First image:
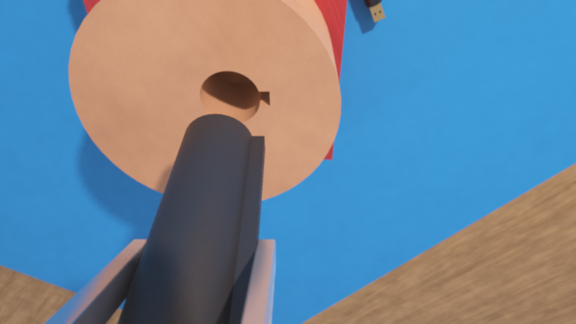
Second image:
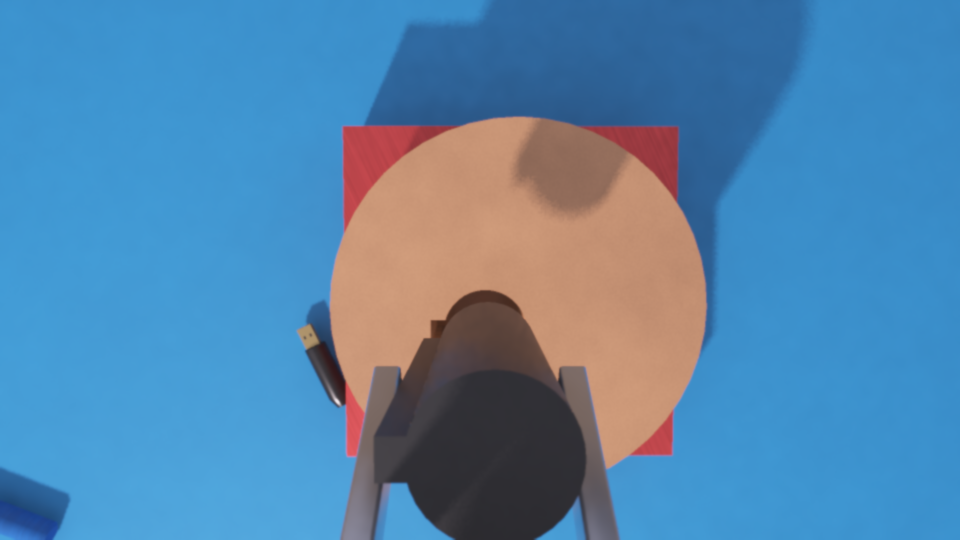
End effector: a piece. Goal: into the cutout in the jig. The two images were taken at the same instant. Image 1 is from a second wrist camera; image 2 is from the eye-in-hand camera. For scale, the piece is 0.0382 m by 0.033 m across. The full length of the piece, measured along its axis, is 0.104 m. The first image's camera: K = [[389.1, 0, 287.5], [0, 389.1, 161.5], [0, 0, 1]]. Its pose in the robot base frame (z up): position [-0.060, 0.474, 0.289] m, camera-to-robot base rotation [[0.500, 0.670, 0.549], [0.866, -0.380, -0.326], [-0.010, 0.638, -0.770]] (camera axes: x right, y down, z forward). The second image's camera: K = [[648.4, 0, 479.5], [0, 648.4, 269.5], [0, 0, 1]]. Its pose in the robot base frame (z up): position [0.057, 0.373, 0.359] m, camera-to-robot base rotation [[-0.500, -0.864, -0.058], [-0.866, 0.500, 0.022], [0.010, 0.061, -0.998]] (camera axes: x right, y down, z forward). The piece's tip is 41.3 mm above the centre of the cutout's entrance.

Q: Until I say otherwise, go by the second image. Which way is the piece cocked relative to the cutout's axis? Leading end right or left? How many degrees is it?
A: right, 1°
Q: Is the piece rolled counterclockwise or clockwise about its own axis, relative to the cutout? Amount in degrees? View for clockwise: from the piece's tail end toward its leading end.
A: 0°
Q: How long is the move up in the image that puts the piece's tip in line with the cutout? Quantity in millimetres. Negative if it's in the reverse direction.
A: 0.0
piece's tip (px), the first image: (219, 143)
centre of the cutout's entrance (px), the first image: (230, 98)
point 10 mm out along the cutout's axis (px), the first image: (227, 108)
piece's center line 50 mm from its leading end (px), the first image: (201, 222)
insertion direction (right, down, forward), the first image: [0.01, -0.64, 0.77]
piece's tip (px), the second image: (487, 350)
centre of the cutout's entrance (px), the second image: (485, 331)
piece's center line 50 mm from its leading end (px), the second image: (490, 386)
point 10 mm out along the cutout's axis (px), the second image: (485, 335)
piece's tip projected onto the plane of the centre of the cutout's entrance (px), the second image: (485, 331)
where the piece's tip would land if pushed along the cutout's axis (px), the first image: (230, 98)
